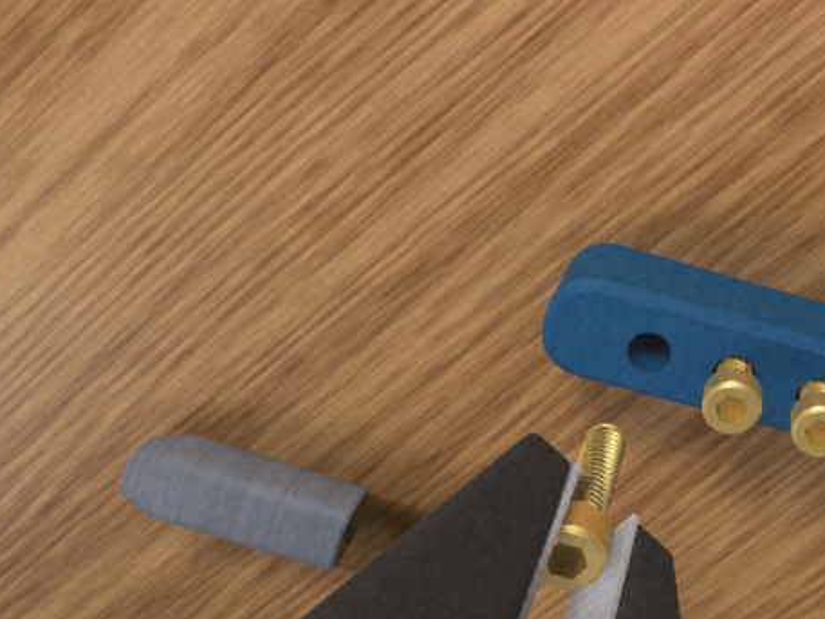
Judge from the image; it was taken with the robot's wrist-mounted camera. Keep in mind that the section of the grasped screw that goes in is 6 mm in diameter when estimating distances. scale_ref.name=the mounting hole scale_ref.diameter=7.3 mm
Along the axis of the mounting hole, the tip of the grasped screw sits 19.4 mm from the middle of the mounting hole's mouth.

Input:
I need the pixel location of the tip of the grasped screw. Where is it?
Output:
(606, 440)

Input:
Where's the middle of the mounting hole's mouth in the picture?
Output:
(649, 352)

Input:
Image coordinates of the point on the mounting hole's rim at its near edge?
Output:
(654, 333)

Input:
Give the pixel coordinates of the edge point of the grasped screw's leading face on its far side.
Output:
(602, 457)

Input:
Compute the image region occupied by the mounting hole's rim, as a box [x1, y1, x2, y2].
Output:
[626, 332, 671, 372]

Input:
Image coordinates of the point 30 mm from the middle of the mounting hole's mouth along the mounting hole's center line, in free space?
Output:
(619, 467)

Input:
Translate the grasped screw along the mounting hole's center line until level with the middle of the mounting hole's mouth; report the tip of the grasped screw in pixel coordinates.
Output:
(626, 370)

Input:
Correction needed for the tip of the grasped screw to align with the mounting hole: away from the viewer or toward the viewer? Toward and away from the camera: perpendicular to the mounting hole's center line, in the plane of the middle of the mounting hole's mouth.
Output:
Toward

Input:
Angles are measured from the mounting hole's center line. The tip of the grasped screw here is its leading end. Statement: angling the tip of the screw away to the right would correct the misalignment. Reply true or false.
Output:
false
